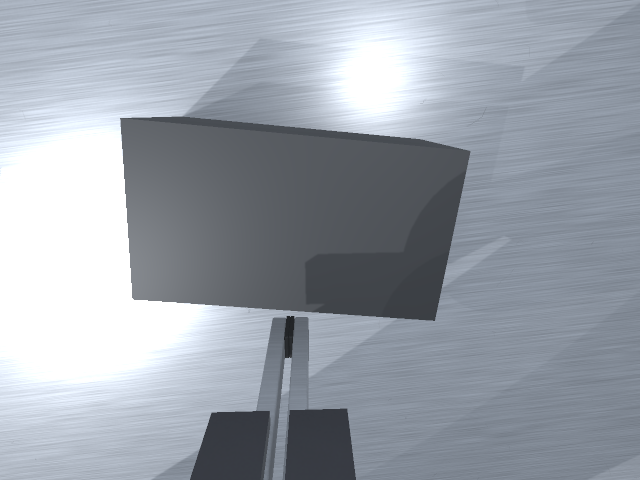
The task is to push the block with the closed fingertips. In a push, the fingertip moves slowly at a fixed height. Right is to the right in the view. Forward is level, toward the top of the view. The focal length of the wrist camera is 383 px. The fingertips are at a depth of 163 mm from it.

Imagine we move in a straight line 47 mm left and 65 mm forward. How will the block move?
It slides, and turns clockwise by about 35° (seen from above).

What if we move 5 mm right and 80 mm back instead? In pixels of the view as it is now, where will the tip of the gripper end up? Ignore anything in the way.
[304, 468]
